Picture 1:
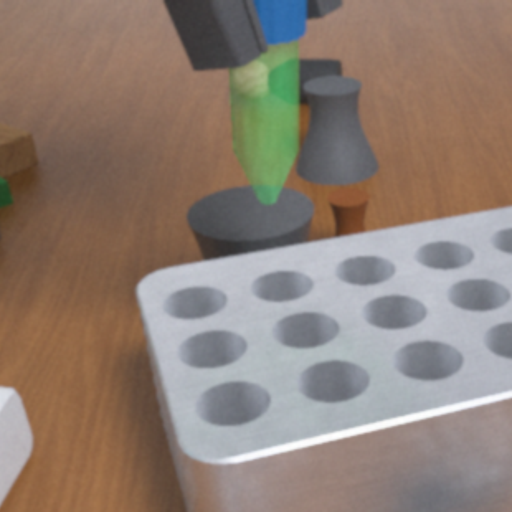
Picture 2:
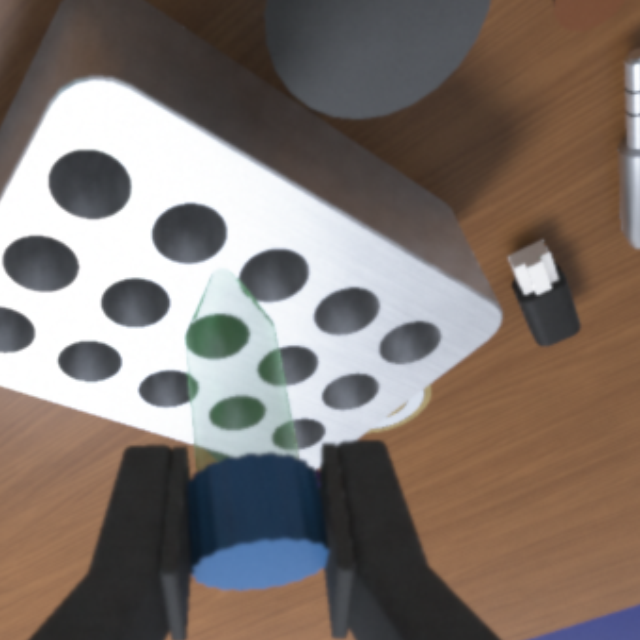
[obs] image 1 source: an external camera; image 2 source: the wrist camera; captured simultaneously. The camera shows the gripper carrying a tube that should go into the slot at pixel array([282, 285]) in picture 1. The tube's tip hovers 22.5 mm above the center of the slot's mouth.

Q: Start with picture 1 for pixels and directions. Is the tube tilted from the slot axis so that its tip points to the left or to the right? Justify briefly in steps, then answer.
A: Tip at x=267, y=200
50 mm back along its center line: x=262, y=17
If it were straight, that would be at x=248, y=14
The difference has a component of 13.8 px to the right
At about 4.07 px/mm, that's 13.8 / 4.07 = 3.4 mm
Its tail end leans asin(3.4 / 50) = 4° that way, so its tip points to the left
=> Left
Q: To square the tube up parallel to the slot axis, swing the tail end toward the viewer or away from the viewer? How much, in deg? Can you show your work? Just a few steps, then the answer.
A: If it were straight, the tube would be seen about 65° from end-on
It's seen about 62° from end-on
Its tail end leans 65 - 62 = 3° toward the viewer, so its tip points away from the viewer
=> Away, 3°
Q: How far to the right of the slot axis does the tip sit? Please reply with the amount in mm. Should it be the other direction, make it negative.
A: -1.7
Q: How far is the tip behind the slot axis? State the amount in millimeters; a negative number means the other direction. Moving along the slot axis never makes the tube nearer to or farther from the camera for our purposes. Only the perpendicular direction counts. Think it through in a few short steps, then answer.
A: Picture 1: tip at x=267, y=200, slot at x=282, y=285
Picture 2: tip at x=221, y=274, slot at x=189, y=234
Let g be the gap along the axis, d the offset away from picture 1's camera, and s the offset to the right in picture 1
s ≈ -1.7 mm
In picture 1 it looks 23.9 mm out along the axis: 0.87 g + 0.49 d = 23.9
In picture 2 it looks 8.5 mm out along the axis: 0.62 g - 0.51 d + 0.6 s = 8.5
Solving: g = 22.5 mm, d = 8.7 mm
=> 8.7
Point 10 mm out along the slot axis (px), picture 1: x=279, y=254
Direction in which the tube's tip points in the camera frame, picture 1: [-0.06, 0.77, 0.63]
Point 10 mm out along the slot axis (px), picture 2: x=192, y=263
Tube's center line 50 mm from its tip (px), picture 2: x=253, y=500
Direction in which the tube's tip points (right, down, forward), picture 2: [-0.11, -0.83, 0.55]
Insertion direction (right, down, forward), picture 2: [-0.11, -0.77, 0.63]
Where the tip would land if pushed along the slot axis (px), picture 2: x=211, y=207
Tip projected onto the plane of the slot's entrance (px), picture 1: x=274, y=271
